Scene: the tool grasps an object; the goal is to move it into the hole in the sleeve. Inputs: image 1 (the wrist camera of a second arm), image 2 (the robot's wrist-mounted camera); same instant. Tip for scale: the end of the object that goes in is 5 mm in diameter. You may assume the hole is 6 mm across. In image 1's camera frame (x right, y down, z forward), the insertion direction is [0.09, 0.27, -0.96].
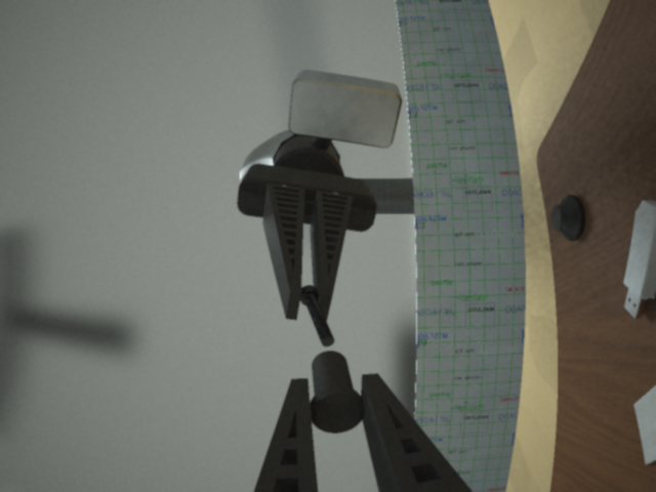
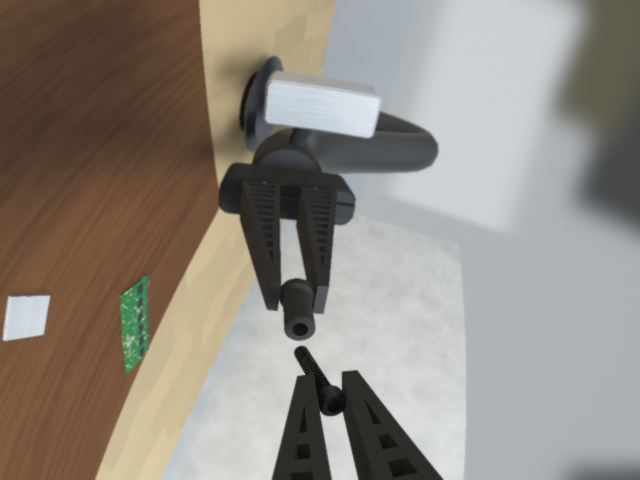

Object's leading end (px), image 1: [328, 342]
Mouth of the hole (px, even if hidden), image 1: [329, 364]
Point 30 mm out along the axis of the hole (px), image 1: [322, 321]
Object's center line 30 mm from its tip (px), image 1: [307, 292]
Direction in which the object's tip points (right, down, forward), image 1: [0.28, 0.48, -0.83]
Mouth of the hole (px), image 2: [300, 329]
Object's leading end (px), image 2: [300, 351]
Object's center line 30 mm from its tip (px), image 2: [334, 405]
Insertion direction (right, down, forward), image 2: [-0.11, -0.42, 0.90]
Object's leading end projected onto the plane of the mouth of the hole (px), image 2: [298, 327]
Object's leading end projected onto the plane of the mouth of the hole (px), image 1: [331, 362]

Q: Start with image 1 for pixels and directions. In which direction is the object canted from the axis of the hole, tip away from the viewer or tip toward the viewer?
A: Away

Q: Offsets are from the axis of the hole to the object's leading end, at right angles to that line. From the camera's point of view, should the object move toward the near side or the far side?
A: Toward the far side.

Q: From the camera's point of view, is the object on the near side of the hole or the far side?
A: The near side.

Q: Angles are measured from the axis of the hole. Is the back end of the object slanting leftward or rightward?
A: It slants leftward.

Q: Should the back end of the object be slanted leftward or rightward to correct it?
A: It should be slanted rightward.

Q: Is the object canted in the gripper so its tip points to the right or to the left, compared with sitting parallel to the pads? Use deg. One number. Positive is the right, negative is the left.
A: 14
